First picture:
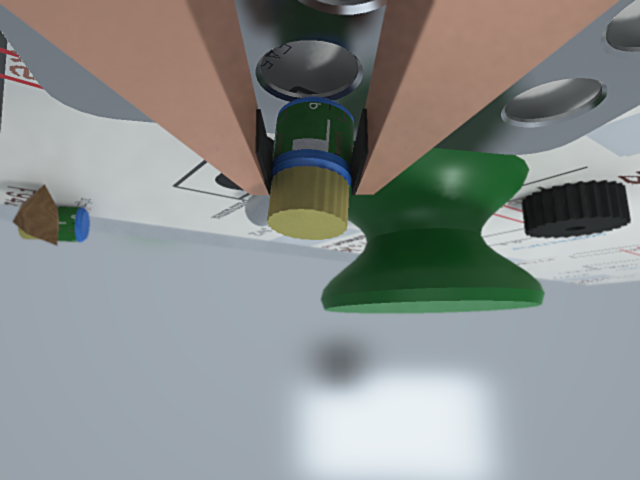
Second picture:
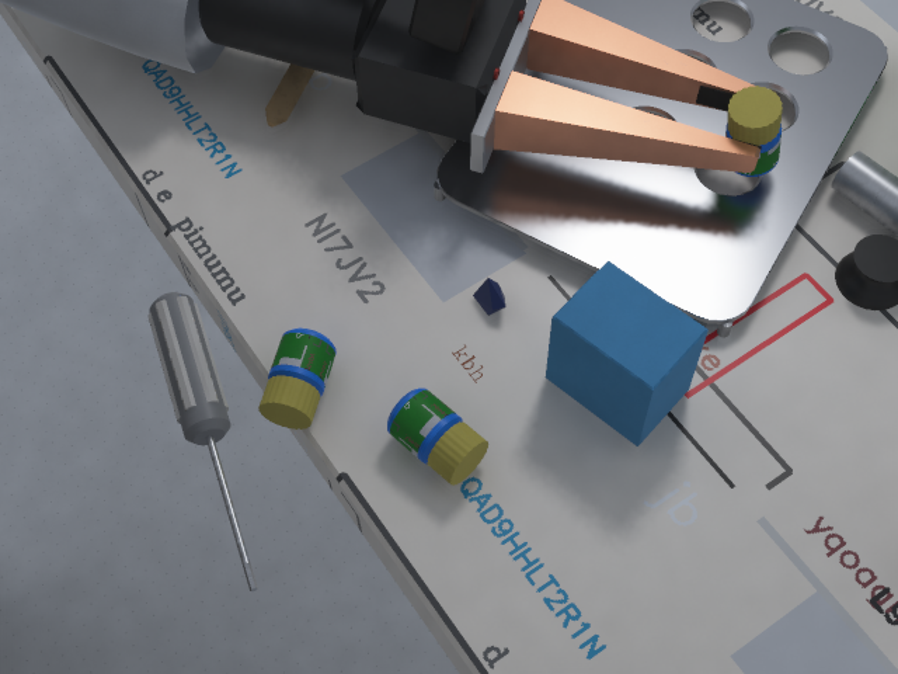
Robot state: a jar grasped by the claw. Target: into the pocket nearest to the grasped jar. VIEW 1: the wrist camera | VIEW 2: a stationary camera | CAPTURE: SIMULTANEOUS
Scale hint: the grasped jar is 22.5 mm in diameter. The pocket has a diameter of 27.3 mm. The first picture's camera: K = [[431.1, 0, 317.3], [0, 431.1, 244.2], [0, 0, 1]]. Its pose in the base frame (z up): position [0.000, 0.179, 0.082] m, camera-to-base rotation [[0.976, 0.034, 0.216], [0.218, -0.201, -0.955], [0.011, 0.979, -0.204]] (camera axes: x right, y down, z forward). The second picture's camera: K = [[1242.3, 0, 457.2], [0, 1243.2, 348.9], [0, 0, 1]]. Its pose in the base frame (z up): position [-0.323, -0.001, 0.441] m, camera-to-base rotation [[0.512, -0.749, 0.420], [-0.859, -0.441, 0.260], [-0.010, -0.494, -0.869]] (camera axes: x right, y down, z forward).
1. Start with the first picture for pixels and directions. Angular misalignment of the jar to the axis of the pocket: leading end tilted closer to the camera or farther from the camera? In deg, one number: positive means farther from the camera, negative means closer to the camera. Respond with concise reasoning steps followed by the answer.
Leading end at (316, 117)
30 mm back along its center line: (308, 210)
If it were straight, that would be at (317, 215)
The difference has a component of 4.3 px closer to the camera
At about 1.0 px/mm, that's 4.3 / 1.0 = 4.3 mm
Its back end leans asin(4.3 / 30) = 8° that way, so its leading end points farther from the camera
Answer: 8
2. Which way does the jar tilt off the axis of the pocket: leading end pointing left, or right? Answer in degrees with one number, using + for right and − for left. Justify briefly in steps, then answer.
Leading end at (316, 117)
30 mm back along its center line: (308, 210)
If it were straight, that would be at (317, 215)
The difference has a component of 8.6 px left
At about 3.64 px/mm, that's 8.6 / 3.64 = 2.4 mm
Its back end leans asin(2.4 / 30) = 5° that way, so its leading end points right
Answer: 5
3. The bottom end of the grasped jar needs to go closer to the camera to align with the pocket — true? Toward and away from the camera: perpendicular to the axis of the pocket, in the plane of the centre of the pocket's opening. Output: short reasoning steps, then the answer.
The first picture: leading end at (316, 117), pocket at (309, 76)
The second picture: leading end at (752, 158), pocket at (728, 168)
Let g be the gap along the axis, d the offset away from the first picture's camera, and s the offset to the right in the first picture
s ≈ 1.8 mm
In the first picture it looks 11.3 mm out along the axis: 0.84 g + 0.55 d = 11.3
In the second picture it looks 8.4 mm across the axis (right is positive): 1.0 d = 8.4
Solving: g = 8.0 mm, d = 8.4 mm
Answer: yes
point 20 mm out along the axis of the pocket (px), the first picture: (310, 142)
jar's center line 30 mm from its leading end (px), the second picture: (754, 114)
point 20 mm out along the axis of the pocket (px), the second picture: (736, 138)
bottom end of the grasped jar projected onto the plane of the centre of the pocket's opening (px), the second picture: (748, 169)
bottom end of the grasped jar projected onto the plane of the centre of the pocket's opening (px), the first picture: (315, 92)
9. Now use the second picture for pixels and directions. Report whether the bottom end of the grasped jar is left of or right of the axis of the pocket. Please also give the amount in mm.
right, 8.4 mm
